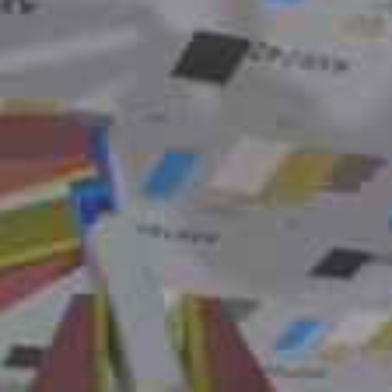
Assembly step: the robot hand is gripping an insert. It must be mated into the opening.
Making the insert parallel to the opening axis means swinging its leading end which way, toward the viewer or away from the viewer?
away
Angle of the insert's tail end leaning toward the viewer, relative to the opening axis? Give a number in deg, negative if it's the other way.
-3
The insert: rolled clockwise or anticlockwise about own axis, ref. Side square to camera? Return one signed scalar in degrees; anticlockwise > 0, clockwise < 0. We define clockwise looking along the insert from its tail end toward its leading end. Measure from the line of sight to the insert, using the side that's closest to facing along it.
-14
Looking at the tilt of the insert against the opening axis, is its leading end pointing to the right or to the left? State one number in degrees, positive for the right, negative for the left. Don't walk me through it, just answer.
-6
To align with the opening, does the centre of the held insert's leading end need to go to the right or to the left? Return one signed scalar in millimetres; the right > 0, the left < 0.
-1.3
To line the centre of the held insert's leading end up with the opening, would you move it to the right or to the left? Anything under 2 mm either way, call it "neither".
neither
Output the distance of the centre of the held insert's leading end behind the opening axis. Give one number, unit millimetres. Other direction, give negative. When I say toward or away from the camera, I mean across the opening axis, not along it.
-1.8
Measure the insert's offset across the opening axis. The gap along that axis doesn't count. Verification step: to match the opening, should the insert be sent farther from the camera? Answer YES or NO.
YES
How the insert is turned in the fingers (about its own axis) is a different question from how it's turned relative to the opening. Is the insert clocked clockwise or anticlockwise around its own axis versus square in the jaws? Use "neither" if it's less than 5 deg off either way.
neither
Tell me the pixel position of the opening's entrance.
(97, 218)
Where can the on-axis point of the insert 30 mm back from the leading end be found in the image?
(138, 340)
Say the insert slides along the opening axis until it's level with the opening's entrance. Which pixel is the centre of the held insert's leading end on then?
(102, 210)
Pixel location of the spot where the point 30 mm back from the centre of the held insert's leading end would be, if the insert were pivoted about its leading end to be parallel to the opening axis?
(120, 337)
